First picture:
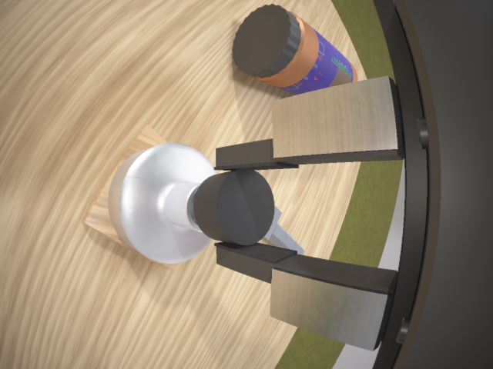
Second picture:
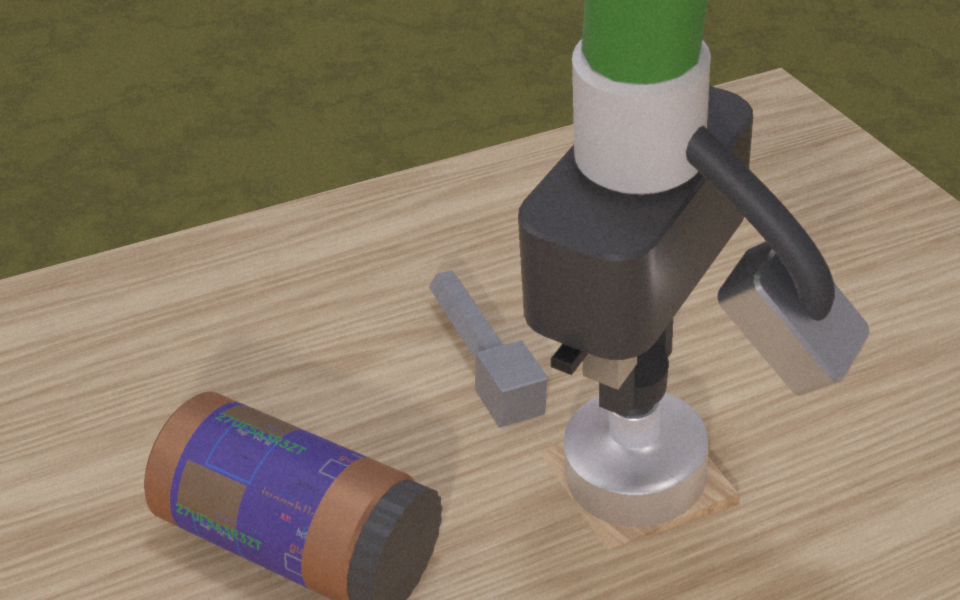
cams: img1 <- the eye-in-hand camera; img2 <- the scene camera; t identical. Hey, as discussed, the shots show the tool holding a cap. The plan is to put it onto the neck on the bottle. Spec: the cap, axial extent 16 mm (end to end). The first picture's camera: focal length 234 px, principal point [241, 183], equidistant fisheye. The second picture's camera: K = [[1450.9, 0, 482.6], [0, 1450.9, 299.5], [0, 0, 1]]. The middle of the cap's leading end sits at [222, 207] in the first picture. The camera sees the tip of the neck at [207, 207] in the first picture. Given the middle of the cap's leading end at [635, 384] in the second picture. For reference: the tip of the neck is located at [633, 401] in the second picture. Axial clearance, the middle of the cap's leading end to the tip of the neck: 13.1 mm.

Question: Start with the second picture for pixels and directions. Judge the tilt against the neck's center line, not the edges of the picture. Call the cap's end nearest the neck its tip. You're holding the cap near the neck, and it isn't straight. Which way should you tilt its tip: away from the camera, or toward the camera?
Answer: toward
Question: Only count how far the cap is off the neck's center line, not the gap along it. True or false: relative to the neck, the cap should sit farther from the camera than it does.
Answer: True
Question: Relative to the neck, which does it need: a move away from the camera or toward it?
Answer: away
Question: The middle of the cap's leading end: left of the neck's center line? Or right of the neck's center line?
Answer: Right
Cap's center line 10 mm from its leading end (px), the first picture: [237, 206]
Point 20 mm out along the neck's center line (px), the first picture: [237, 211]
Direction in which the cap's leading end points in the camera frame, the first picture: [-0.64, 0.09, 0.76]
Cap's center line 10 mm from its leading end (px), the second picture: [636, 370]
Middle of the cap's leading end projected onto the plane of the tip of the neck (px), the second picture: [636, 404]
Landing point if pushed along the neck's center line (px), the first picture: [203, 205]
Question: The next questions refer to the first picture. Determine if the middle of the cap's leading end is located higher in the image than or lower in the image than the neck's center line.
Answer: Higher
